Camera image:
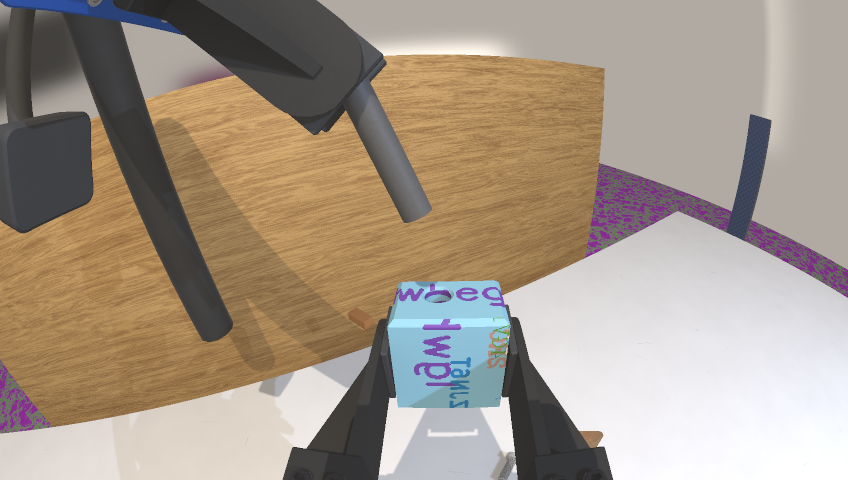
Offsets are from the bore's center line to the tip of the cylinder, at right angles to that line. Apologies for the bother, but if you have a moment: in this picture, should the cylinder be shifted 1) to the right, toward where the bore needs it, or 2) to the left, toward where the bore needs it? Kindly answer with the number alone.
1
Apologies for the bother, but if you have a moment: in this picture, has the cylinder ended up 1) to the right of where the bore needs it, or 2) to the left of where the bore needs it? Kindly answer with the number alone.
2
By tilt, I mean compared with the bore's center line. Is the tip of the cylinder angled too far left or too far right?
Too far right
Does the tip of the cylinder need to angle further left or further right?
Further left
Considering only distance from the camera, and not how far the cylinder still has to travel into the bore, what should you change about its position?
Move it farther from the camera
